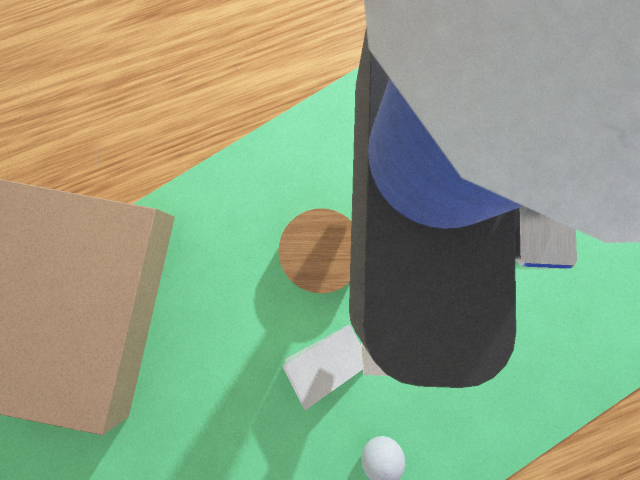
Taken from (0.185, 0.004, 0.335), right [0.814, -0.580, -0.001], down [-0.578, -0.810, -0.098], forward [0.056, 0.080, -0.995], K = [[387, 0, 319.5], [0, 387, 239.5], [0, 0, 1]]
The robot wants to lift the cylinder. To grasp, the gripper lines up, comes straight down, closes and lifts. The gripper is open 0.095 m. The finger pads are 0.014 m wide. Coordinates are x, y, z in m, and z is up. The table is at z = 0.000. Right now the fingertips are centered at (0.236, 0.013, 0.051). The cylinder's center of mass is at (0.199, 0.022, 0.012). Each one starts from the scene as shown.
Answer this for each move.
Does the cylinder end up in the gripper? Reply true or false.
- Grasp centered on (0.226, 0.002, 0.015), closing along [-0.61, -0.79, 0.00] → false
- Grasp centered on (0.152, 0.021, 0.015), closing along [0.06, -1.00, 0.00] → false
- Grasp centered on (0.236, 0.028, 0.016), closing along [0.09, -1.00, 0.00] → false
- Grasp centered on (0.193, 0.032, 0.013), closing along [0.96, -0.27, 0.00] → true
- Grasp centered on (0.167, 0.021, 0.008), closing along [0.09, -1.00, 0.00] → false
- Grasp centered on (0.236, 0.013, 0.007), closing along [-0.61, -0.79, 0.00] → false
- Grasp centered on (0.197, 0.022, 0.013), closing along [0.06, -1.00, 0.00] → true
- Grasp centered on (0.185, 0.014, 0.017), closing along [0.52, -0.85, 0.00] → true
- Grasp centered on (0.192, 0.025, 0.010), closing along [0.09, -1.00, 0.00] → true
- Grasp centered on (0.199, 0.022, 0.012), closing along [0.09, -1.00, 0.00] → true
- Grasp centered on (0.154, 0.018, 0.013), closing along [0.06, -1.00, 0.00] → false
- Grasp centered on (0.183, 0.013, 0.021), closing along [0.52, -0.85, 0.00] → true
